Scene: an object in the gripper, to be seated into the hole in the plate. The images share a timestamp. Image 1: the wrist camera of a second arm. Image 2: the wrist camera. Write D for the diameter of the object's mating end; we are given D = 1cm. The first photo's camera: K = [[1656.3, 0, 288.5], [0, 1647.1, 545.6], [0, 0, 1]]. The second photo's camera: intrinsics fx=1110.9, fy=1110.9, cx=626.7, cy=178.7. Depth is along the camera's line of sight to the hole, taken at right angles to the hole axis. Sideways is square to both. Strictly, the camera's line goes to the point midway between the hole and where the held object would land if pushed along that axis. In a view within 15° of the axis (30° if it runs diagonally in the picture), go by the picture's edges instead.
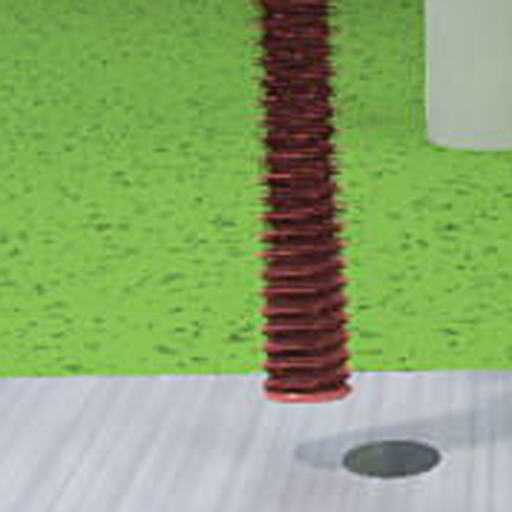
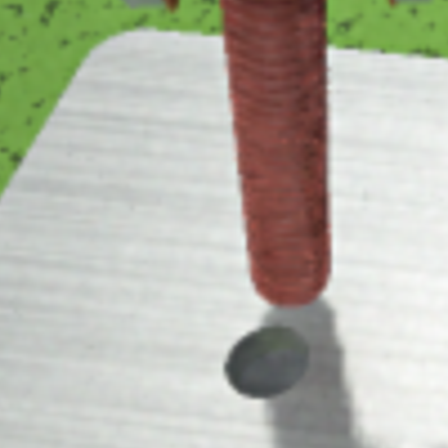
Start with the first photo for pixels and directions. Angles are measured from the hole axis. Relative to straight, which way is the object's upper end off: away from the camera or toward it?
Its upper end is off away from the camera.
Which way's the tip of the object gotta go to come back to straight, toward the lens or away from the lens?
Away
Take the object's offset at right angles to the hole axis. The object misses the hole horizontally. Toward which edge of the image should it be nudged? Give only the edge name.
right
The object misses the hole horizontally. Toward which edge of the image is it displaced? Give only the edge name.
left
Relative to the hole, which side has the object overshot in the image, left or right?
Left
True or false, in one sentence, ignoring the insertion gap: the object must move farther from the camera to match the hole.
False, it must not move farther from the camera.
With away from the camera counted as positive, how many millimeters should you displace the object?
-2.6 mm
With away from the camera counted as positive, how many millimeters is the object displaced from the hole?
2.6 mm
